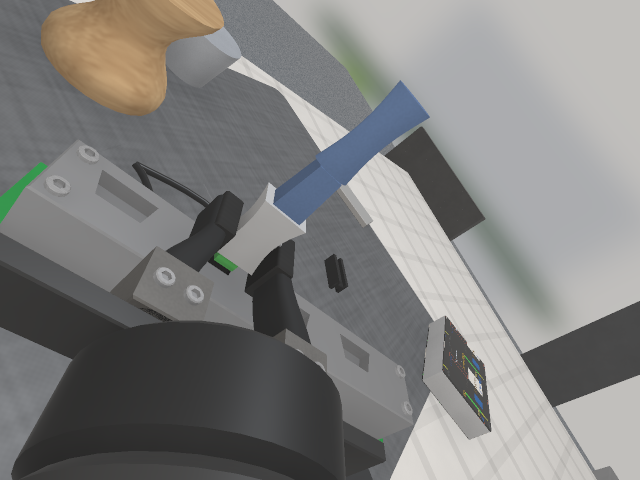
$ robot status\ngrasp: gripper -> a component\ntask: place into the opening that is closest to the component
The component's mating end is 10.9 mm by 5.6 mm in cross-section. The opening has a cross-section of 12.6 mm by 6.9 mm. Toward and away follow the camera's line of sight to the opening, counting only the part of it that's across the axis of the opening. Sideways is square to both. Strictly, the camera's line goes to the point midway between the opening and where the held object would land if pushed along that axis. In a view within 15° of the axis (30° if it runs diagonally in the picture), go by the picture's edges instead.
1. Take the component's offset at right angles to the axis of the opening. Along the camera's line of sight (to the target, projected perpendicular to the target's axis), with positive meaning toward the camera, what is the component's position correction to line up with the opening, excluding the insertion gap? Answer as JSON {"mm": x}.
{"mm": -1.9}
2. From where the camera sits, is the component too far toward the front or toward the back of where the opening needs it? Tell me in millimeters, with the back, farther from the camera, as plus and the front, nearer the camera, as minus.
-1.9 mm
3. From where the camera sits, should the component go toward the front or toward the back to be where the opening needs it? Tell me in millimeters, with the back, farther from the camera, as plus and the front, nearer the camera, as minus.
+1.9 mm
